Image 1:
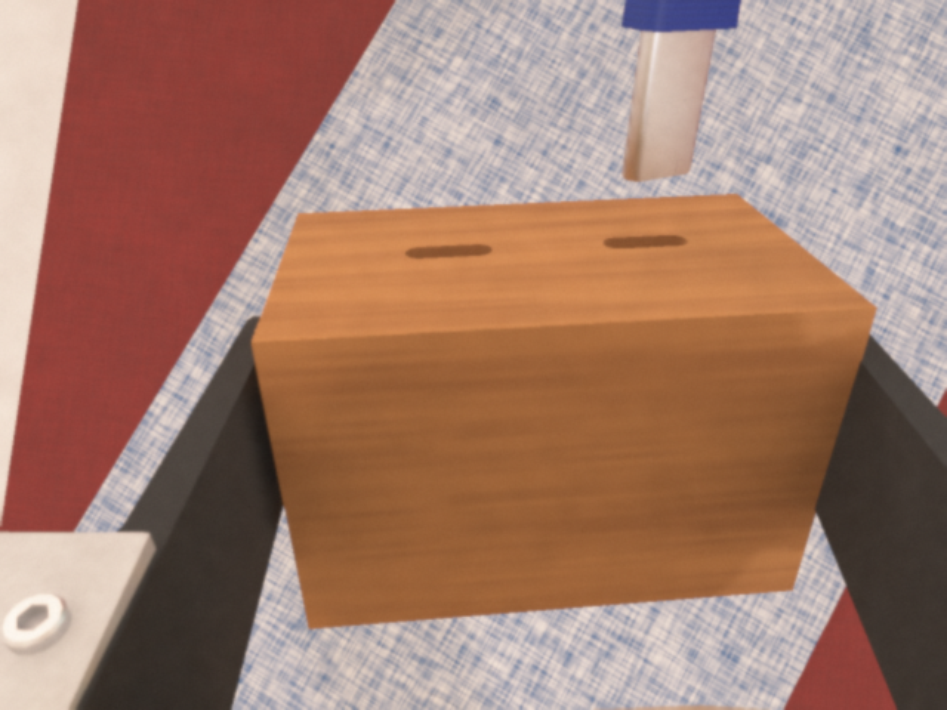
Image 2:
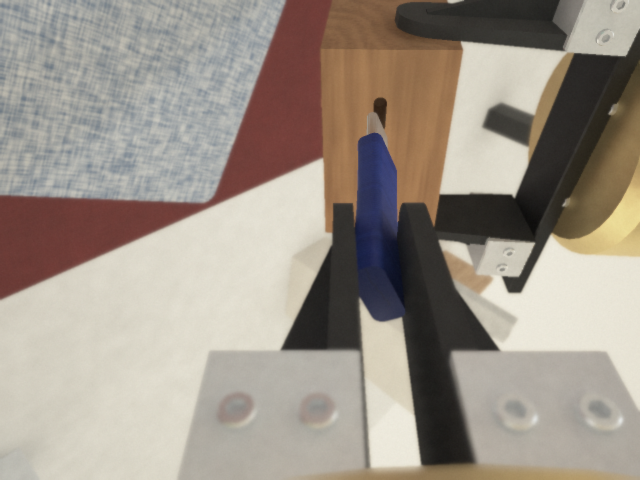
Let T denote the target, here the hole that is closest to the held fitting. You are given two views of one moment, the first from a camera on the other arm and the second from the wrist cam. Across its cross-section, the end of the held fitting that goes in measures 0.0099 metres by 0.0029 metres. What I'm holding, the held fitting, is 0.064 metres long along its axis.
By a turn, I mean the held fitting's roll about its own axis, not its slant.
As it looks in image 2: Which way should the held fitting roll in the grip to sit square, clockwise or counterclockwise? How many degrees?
25° clockwise
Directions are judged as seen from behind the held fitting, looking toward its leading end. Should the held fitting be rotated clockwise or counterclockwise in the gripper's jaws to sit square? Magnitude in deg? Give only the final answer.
25° clockwise
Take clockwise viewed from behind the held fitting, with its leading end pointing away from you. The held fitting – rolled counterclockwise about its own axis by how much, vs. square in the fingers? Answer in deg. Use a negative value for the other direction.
25
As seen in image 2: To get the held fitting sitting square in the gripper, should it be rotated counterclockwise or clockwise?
Clockwise
